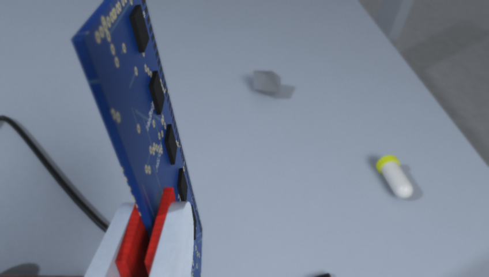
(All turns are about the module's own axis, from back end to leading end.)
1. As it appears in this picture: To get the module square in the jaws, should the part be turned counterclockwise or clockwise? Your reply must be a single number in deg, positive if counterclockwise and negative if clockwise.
-4
